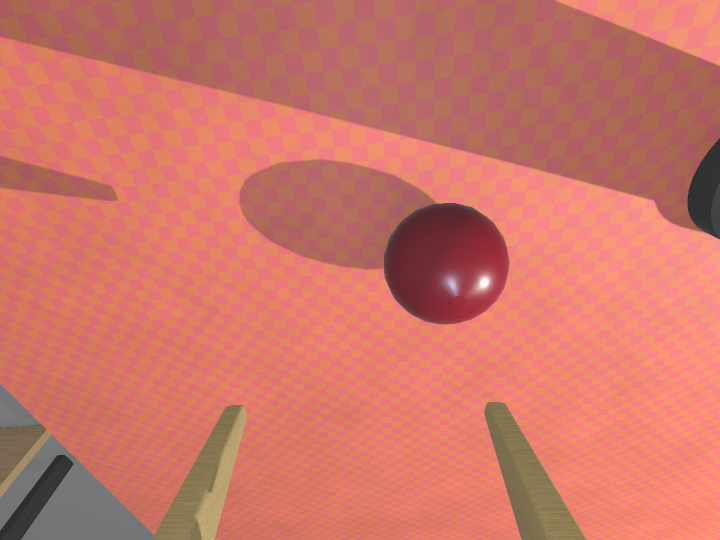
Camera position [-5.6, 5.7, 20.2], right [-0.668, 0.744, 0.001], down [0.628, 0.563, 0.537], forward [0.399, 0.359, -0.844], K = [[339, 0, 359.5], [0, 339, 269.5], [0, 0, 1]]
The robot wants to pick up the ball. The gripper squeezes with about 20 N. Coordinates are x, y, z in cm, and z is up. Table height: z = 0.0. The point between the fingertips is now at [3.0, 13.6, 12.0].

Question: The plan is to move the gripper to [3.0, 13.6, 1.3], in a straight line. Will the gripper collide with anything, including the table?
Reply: Yes

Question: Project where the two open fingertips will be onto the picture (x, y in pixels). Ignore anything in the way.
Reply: [291, 267] and [434, 265]

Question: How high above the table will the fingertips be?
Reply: 1.3 cm

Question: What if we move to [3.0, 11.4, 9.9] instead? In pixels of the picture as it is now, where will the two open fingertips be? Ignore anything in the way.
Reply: [214, 344] and [437, 341]

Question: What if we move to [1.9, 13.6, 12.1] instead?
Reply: [259, 400] and [508, 397]

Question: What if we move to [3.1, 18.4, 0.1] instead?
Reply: [345, 295] and [473, 293]

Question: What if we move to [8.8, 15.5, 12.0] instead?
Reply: [215, 482] and [410, 481]
